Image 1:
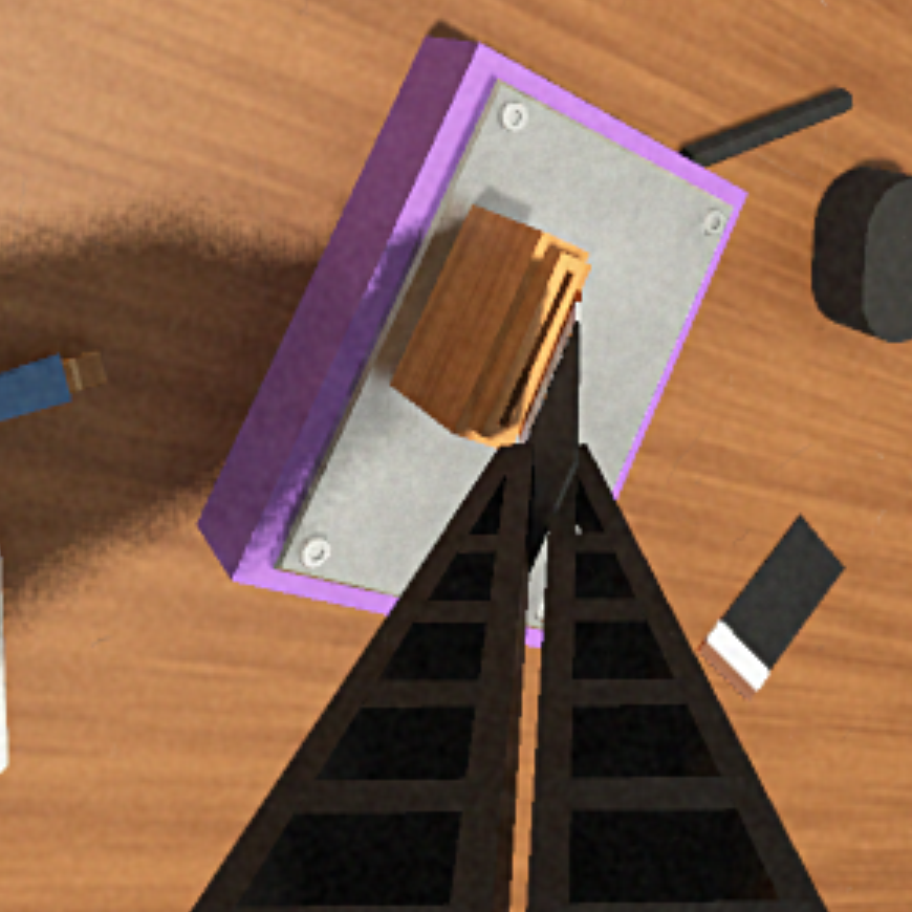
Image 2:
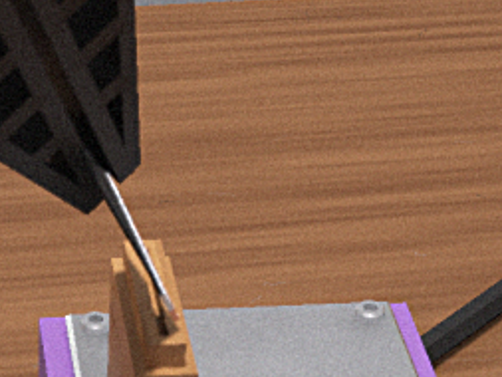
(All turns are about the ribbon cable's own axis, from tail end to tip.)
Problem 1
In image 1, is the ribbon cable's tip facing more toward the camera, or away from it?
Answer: away
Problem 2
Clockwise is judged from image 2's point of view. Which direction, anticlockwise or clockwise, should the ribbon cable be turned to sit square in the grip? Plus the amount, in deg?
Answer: 20° anticlockwise
